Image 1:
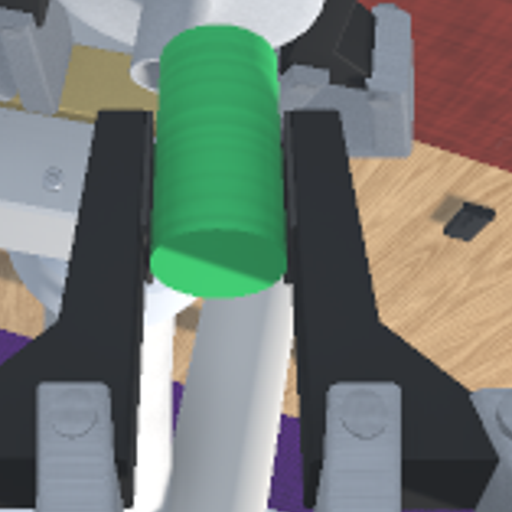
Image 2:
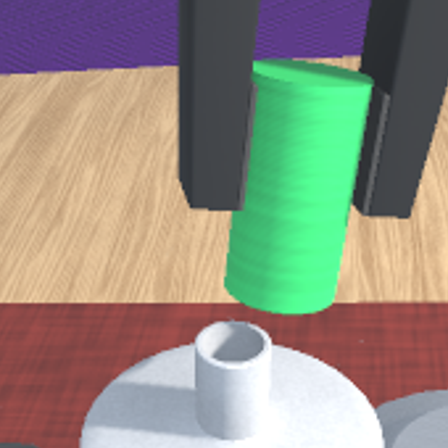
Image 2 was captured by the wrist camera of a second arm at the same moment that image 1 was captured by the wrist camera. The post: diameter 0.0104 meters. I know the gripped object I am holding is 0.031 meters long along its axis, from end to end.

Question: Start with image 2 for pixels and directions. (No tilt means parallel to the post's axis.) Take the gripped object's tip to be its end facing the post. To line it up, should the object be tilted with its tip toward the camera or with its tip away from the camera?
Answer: Tilt it 10° with its tip away from the camera.

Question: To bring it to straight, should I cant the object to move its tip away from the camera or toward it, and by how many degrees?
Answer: Tip away from the camera, 10°

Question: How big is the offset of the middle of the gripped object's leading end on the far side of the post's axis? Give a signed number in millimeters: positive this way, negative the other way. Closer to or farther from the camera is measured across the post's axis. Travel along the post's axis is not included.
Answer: 10.4

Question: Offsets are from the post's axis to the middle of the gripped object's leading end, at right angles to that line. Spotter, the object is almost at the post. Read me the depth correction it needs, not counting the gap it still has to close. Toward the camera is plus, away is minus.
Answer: +10.4 mm

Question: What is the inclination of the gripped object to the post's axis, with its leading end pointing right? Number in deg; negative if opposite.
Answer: -5

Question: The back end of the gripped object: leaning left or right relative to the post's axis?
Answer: right

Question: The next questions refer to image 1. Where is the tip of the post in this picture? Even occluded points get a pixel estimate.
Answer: (164, 77)

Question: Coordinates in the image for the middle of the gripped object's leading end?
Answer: (218, 61)

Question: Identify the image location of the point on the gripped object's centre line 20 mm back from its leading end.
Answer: (218, 187)

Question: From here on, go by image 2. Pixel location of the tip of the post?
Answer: (233, 342)

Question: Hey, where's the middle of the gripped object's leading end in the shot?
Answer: (279, 290)

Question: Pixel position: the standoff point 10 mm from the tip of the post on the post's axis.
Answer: (233, 281)

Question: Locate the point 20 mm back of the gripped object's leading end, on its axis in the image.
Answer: (298, 153)

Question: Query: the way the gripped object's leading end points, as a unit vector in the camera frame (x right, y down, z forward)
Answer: [-0.11, 0.88, 0.47]

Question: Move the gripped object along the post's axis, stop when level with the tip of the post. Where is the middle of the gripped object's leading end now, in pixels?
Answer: (278, 299)

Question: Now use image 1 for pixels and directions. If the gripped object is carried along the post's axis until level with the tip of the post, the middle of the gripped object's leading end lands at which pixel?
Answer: (219, 50)

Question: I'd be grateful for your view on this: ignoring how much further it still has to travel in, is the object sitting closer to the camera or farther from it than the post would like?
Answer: closer

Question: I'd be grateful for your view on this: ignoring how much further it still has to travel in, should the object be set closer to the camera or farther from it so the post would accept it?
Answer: farther
